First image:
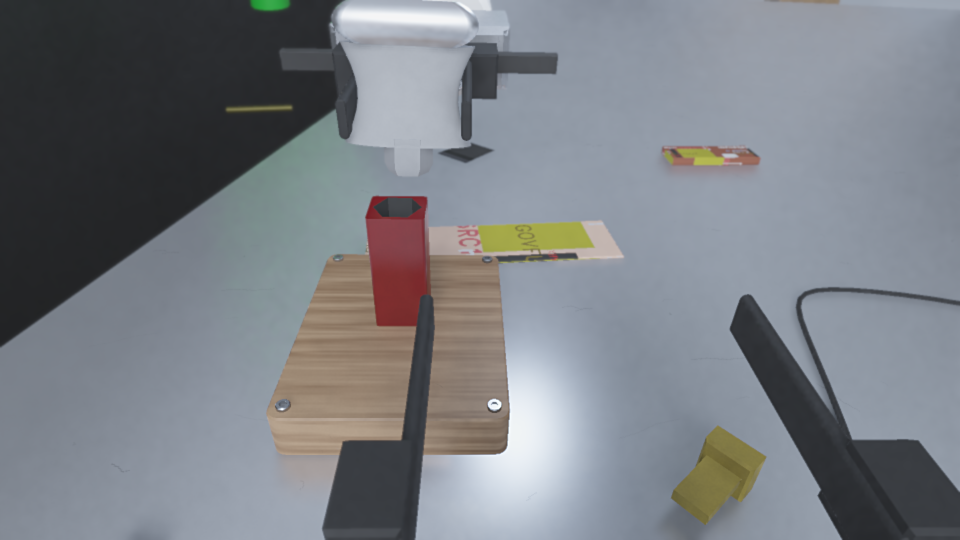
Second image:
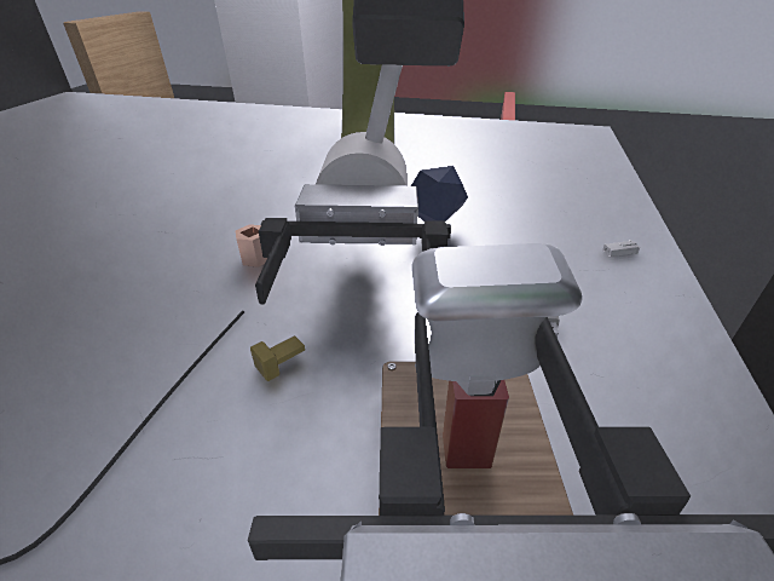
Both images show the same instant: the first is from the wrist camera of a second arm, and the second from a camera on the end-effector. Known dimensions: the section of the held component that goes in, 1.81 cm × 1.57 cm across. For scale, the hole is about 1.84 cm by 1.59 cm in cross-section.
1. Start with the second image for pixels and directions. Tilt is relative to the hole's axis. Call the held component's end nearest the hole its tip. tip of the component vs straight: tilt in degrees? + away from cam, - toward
+7°

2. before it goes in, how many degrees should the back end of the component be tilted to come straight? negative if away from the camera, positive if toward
-7°
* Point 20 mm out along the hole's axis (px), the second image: (484,345)
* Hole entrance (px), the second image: (478,380)
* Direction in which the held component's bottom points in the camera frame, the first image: [-0.05, 0.90, 0.43]
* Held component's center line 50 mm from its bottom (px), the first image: (407,27)

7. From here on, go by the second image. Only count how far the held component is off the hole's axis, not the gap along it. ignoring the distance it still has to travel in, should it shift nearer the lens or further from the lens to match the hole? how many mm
further from the lens, 9.6 mm

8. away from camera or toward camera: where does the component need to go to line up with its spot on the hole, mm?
away from camera, 9.6 mm
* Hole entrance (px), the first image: (397,207)
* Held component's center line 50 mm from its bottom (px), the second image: (492,285)
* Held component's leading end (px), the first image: (408,171)
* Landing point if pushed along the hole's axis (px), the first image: (410,196)
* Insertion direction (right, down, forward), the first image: [-0.02, 0.84, 0.54]
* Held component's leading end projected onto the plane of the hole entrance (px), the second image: (472,398)
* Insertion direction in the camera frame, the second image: [0.00, 0.80, 0.60]
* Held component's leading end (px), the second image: (475,380)

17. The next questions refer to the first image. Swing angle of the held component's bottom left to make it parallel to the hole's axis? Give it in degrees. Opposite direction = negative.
-3
